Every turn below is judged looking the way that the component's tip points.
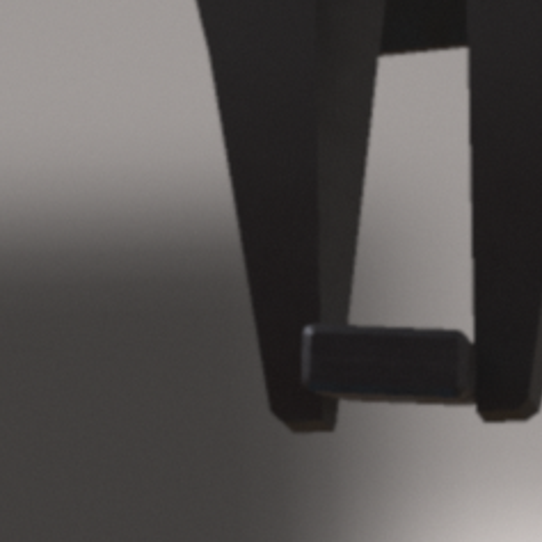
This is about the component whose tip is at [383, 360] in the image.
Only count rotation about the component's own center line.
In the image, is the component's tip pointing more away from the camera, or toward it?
Toward
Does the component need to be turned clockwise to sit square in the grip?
Yes
